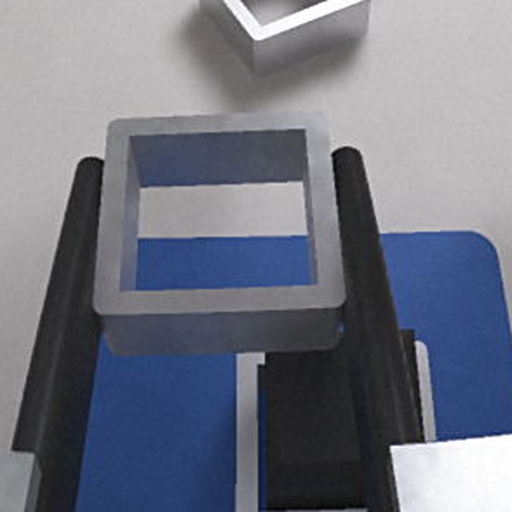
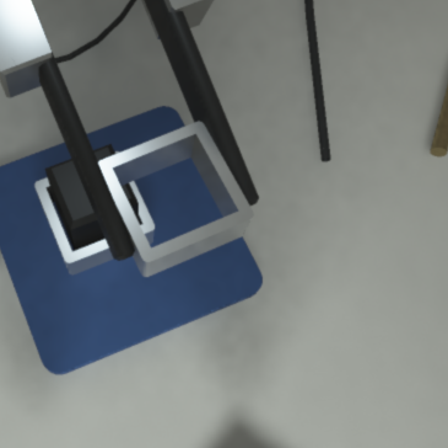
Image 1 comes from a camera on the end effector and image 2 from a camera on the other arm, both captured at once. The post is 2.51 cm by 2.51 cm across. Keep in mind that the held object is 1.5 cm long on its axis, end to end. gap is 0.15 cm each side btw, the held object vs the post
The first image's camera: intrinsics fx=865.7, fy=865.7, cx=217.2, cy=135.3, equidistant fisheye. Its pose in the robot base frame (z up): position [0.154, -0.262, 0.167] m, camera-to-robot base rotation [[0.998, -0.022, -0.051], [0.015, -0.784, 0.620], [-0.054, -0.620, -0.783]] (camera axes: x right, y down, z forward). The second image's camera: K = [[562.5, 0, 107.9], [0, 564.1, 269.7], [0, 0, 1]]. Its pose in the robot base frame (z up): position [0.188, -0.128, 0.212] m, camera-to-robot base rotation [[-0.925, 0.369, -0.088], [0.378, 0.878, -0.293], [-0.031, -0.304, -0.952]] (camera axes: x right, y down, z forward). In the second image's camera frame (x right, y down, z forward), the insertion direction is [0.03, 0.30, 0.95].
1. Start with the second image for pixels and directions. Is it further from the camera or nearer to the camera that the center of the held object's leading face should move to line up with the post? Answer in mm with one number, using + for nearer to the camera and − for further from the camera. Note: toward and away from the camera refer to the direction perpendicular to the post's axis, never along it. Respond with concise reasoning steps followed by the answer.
The second image: lower end at (170, 209), post at (90, 183)
The first image: lower end at (222, 255), post at (344, 397)
Let g be the gap along the axis, d the offset away from the second image's camera, and s the offset to the right in the second image
s ≈ 26.5 mm
In the second image it looks -11.4 mm out along the axis: 0.45 g + 0.88 d - 0.14 s = -11.4
In the first image it looks 18.5 mm out along the axis: 0.37 g - 0.92 d + 0.15 s = 18.5
Solving: g = 7.7 mm, d = -12.7 mm
=> -12.7
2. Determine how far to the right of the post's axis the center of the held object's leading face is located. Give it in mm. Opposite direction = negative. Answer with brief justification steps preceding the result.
Lower end at (170, 209), post at (90, 183)
Gap along the axis ≈ 7.6 mm
Pushed straight on, it lands at (168, 218)
Its miss has a component of 78.5 px to the right
Scale that way ≈ 2.96 px/mm
Offset = 78.5 / 2.96 = 26.5 mm
=> +26.5
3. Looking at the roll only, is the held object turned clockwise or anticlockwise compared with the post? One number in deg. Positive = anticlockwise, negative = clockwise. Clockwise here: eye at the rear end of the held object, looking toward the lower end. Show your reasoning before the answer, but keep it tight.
Across its lower end, its midline runs from (120, 230) to (220, 188)
Matched to the post, that would run from (119, 229) to (220, 189)
So it's rolled about 1° anticlockwise
=> +1
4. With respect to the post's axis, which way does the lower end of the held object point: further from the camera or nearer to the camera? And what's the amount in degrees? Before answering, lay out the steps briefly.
If it were straight, the held object would be seen about 24° from end-on
It's seen about 24° from end-on
Its rear end leans 24 - 24 = 0°
=> 0°
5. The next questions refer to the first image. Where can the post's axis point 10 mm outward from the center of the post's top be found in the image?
(349, 373)
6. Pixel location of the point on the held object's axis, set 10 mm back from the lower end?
(219, 222)
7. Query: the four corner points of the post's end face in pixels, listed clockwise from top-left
(276, 339), (404, 335), (416, 457), (279, 462)
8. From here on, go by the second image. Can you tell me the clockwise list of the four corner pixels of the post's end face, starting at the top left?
(51, 168), (107, 147), (131, 198), (73, 220)
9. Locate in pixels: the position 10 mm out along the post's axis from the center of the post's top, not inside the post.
(89, 169)
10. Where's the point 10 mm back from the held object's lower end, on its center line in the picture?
(173, 195)
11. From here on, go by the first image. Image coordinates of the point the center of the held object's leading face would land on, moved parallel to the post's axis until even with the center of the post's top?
(224, 277)
